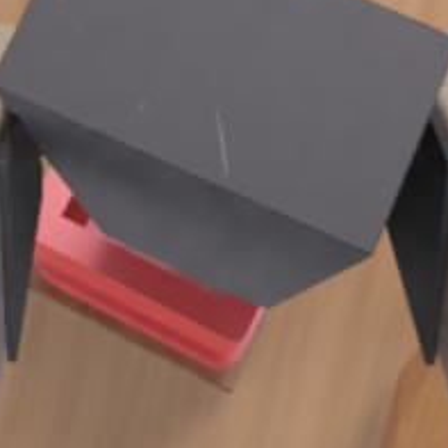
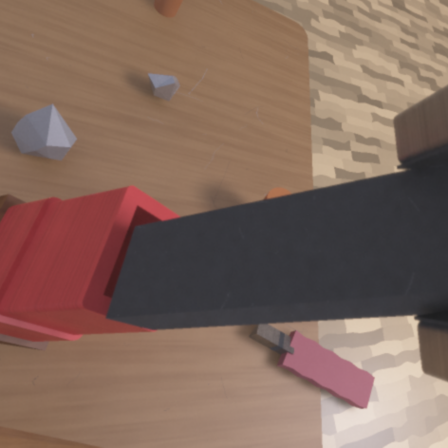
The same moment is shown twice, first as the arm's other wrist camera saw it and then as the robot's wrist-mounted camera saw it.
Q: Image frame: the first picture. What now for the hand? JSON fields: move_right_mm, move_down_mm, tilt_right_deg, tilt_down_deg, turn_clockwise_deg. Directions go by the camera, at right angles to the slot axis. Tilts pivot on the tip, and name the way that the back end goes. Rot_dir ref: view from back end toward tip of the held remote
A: {"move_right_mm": -6.7, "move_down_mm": -3.4, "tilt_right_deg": 1, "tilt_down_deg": -3, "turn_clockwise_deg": 3}
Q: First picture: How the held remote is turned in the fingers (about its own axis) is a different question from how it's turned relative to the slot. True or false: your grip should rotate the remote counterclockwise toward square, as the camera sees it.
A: True
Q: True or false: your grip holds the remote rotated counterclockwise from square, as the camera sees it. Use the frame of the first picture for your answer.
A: False
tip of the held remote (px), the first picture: (205,225)
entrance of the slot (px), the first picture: (167,209)
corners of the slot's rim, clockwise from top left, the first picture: (111,120), (274,202), (225,301), (60,216)
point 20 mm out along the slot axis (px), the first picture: (167,189)
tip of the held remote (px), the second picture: (143,278)
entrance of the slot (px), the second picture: (143,258)
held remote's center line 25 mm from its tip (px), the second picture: (198,271)
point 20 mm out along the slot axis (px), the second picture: (188,253)
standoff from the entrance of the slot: 3.1 mm
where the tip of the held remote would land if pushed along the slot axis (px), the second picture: (136,278)
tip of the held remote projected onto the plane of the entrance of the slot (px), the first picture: (205,228)
